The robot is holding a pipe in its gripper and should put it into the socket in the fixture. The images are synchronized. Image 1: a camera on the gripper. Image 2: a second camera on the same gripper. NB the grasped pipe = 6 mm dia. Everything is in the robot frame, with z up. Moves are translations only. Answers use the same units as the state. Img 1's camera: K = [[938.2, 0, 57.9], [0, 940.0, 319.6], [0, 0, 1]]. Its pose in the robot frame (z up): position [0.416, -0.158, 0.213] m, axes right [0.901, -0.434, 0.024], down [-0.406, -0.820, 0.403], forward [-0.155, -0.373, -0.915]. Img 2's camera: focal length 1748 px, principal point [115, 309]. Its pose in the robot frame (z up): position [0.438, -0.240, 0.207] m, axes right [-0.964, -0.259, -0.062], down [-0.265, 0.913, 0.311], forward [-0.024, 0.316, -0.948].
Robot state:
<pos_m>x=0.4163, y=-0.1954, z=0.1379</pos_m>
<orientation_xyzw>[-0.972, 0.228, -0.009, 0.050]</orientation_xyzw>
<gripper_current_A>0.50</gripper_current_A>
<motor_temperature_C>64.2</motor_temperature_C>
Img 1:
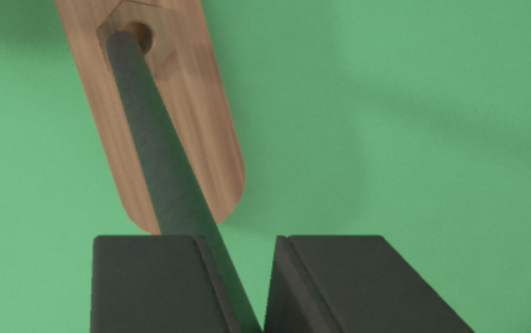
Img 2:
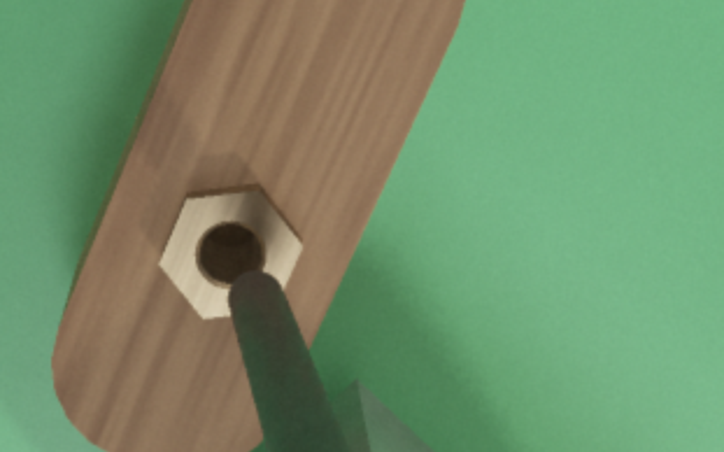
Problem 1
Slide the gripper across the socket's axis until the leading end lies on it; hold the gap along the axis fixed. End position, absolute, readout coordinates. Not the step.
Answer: x=0.4195, y=-0.1969, z=0.1379
